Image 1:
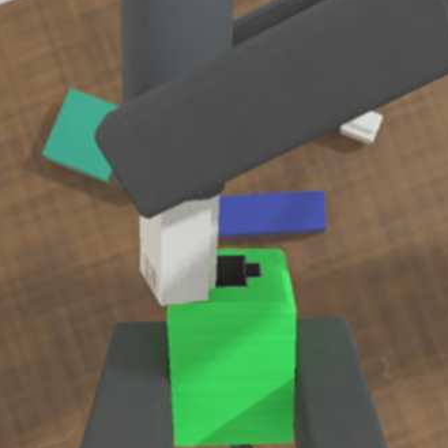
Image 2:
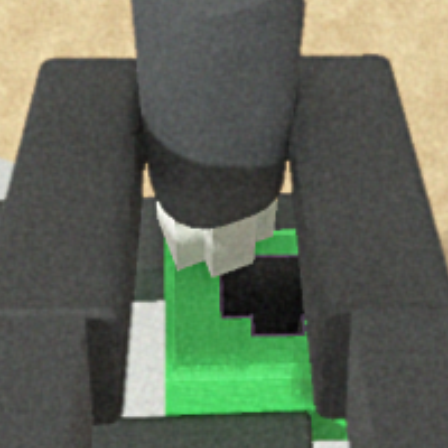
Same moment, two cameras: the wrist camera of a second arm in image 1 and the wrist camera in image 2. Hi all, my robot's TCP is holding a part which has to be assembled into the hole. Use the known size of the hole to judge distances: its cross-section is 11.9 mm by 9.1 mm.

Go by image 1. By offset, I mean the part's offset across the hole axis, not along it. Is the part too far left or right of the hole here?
left

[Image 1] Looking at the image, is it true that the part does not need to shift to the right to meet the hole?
No

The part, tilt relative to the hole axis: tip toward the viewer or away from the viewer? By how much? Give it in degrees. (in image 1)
Away, 1.7 degrees

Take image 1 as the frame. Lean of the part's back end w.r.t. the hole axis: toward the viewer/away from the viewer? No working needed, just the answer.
Toward

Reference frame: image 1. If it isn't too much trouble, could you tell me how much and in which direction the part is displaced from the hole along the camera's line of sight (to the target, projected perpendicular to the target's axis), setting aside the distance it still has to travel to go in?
6.2 mm toward the camera

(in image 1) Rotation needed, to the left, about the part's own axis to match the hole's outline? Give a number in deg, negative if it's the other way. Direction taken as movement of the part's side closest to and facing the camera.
+19.2

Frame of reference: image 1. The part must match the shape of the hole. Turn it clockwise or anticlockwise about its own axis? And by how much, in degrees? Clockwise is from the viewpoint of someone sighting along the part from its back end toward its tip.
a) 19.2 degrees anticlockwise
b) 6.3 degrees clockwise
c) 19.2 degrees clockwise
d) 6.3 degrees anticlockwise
c

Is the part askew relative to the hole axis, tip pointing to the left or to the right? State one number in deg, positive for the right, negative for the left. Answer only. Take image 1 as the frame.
-3.6

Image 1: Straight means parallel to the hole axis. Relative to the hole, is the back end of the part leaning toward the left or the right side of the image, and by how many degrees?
Toward the right side, 3.6 degrees
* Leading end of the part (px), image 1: (173, 285)
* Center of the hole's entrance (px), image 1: (222, 270)
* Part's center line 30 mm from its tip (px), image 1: (175, 69)
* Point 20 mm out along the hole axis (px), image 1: (218, 139)
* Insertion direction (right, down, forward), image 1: [-0.01, 0.90, 0.44]
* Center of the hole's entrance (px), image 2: (275, 285)
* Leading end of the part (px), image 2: (215, 228)
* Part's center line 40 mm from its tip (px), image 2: (218, 43)
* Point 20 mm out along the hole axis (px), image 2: (289, 200)
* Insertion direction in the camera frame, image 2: [-0.06, 0.59, 0.81]
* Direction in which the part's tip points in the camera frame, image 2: [-0.04, 0.54, 0.84]
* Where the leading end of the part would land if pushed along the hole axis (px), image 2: (215, 230)
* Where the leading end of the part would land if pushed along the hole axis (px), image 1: (173, 289)
